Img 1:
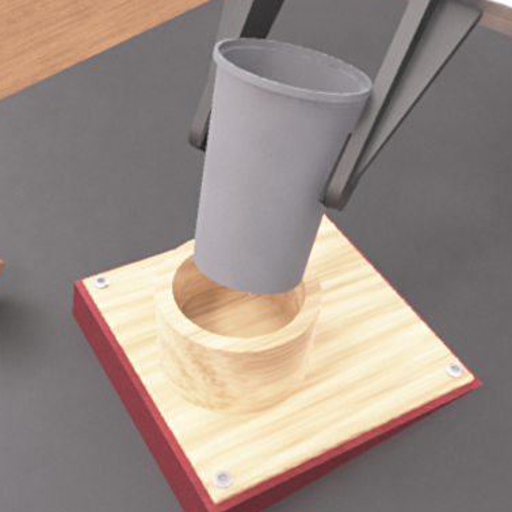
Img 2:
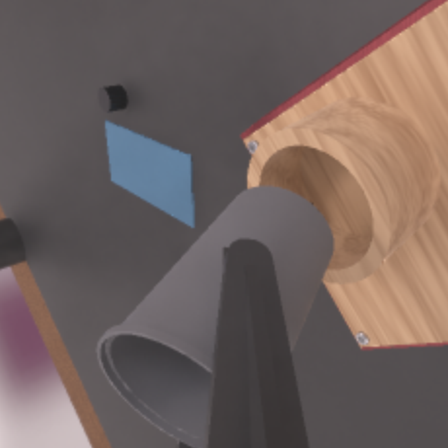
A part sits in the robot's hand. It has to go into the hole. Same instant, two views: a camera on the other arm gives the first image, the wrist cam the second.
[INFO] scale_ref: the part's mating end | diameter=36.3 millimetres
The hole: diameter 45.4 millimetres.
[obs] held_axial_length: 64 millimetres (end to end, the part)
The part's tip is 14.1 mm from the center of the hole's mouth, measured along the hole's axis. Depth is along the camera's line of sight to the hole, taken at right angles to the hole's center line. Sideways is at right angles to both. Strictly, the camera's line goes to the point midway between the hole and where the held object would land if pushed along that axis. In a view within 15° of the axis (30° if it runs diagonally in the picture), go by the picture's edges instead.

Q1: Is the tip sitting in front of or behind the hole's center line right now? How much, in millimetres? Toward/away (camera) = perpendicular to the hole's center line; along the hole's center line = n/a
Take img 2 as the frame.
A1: 3.6 mm behind
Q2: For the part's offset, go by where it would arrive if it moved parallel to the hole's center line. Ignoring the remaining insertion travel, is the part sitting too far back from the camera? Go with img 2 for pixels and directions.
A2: Yes.
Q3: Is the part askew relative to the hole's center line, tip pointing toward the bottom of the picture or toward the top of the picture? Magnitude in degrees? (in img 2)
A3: 15° up
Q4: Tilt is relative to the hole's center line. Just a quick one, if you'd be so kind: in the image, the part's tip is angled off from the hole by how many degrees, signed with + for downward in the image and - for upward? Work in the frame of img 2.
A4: -15°
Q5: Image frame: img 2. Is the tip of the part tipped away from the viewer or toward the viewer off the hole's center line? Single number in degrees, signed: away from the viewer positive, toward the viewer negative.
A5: 6
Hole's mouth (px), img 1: (239, 287)
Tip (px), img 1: (248, 263)
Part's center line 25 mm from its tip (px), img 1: (264, 193)
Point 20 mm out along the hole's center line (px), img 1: (242, 243)
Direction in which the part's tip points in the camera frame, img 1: [-0.22, 0.79, 0.57]
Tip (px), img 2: (279, 233)
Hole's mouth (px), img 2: (311, 210)
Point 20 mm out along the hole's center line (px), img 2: (273, 237)
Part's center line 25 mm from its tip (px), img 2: (245, 286)
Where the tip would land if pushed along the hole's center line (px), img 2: (305, 214)
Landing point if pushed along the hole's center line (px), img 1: (246, 293)
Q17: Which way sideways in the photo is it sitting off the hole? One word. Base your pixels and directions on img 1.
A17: right
